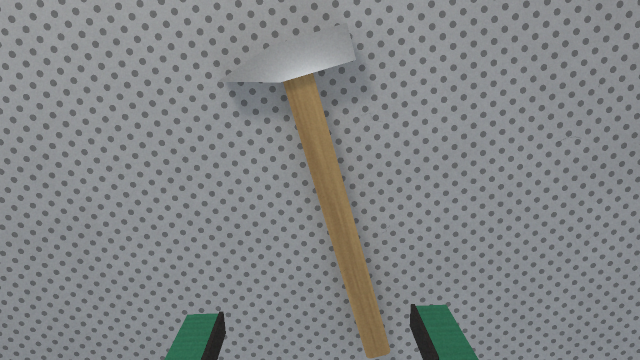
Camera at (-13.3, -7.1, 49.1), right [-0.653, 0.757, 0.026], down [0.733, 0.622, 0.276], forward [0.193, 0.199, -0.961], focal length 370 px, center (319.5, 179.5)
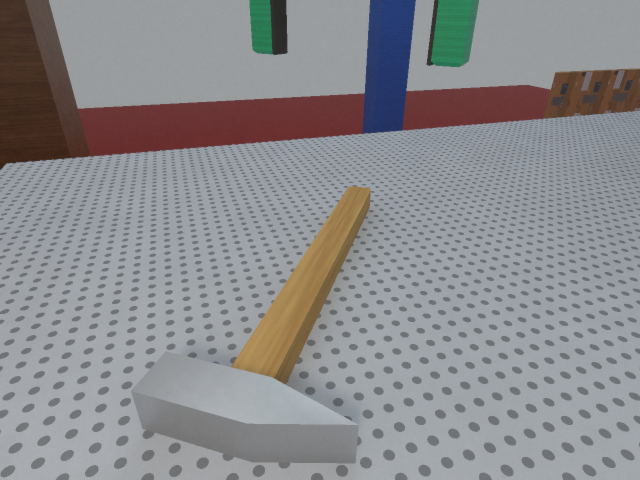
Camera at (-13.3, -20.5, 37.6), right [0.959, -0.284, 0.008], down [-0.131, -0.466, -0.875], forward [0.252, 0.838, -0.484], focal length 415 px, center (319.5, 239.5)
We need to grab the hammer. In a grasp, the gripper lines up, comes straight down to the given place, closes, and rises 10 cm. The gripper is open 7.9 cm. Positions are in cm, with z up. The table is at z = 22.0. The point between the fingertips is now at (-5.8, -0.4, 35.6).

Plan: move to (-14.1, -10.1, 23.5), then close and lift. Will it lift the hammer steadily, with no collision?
No.
